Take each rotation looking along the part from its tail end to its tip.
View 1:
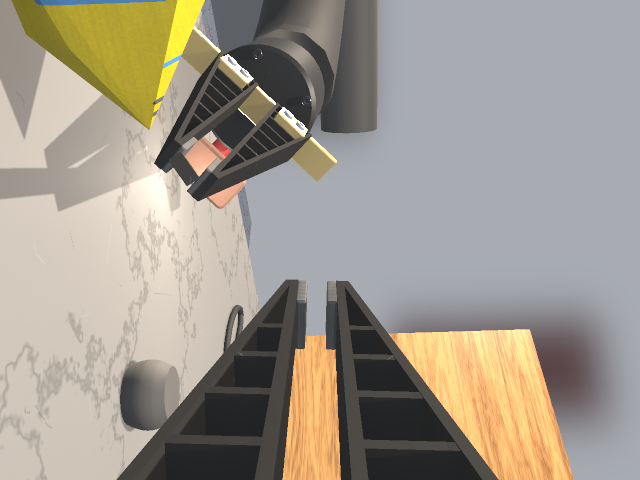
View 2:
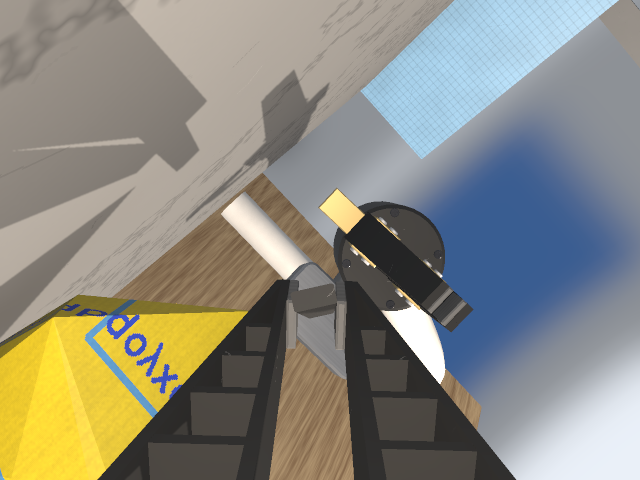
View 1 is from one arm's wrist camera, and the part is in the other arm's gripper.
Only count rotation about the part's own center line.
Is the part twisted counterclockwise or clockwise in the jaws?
counterclockwise
